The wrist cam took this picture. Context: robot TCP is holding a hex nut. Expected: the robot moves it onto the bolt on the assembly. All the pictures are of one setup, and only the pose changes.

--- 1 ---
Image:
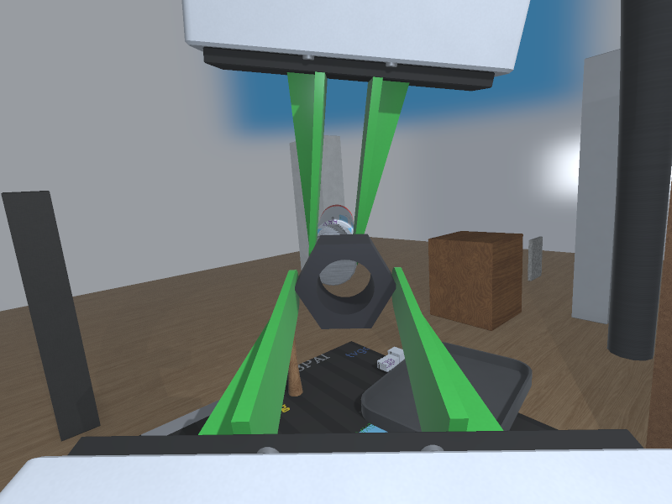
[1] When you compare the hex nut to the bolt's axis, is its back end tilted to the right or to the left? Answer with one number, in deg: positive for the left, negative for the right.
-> 0
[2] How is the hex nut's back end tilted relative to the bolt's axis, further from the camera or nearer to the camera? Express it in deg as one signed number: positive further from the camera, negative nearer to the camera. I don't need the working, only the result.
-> 0

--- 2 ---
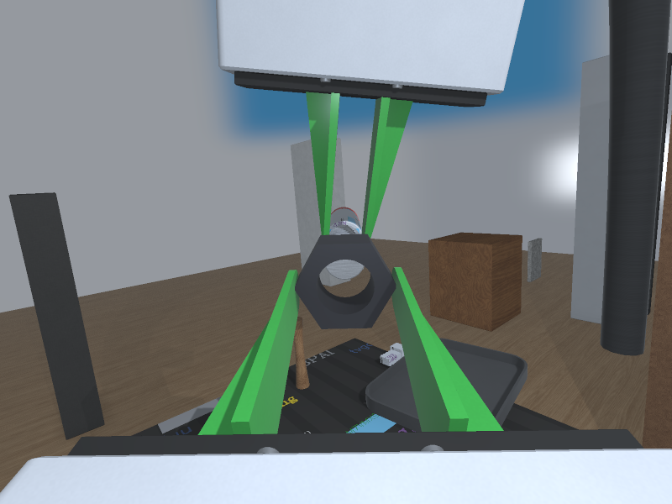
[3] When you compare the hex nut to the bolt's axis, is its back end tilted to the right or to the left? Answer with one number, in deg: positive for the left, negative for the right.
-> 0
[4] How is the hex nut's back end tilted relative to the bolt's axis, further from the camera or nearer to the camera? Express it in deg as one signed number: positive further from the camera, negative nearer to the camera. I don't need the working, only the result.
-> 0

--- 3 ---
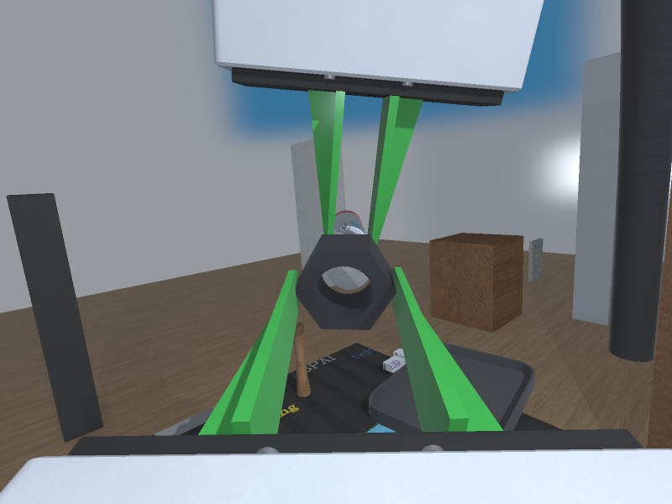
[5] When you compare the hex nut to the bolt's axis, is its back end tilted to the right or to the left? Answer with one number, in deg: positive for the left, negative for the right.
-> 5
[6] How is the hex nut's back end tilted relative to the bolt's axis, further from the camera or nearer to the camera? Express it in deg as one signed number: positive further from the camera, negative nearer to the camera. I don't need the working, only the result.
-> 9

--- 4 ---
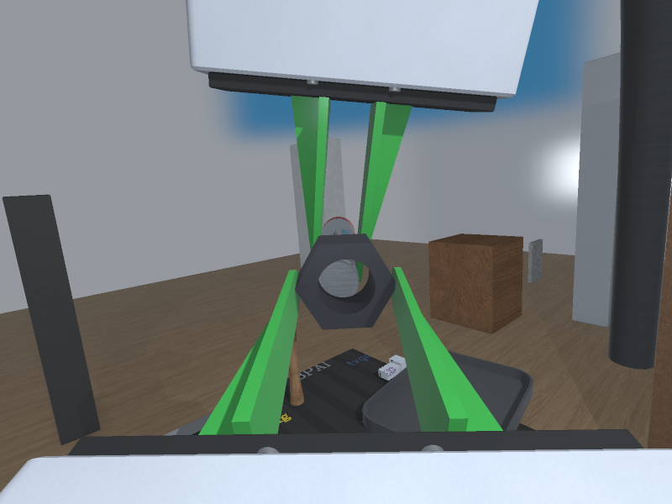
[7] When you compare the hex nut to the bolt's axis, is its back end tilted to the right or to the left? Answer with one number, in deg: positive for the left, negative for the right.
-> -4
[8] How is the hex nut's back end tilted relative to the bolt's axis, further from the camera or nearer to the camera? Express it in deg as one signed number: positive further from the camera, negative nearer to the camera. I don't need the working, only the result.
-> 0
